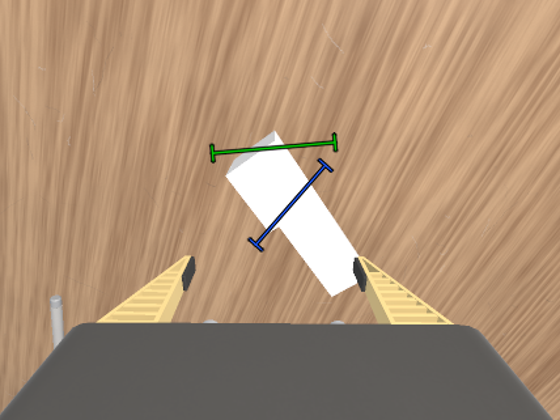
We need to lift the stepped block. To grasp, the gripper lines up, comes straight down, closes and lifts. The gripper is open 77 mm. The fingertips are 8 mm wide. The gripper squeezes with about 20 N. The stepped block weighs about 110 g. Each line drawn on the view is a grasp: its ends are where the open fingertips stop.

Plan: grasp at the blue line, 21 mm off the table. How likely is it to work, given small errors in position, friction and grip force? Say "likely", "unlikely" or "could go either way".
unlikely
